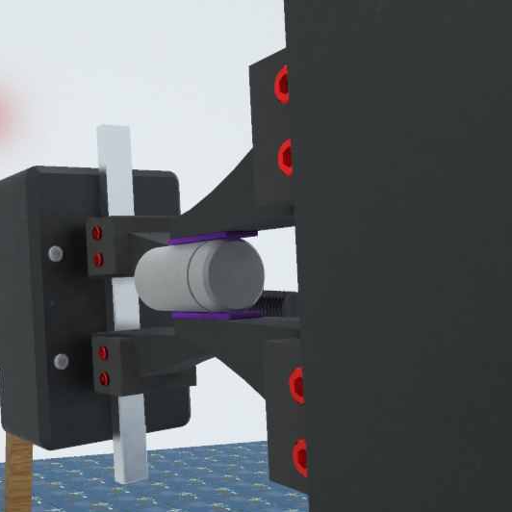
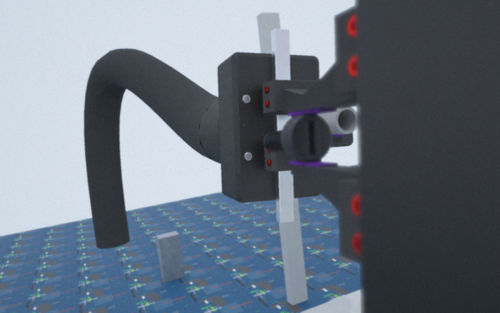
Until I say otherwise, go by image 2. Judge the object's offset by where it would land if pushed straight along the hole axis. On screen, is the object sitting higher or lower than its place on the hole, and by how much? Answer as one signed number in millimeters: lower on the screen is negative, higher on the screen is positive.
-7 mm
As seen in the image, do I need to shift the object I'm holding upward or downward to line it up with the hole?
upward
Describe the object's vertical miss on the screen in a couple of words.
Too far down
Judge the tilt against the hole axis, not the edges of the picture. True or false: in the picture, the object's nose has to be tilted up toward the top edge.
True
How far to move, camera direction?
40 mm away from the camera.
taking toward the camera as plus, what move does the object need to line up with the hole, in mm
-40 mm
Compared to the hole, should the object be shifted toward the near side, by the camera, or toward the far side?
Toward the far side, 40 mm.
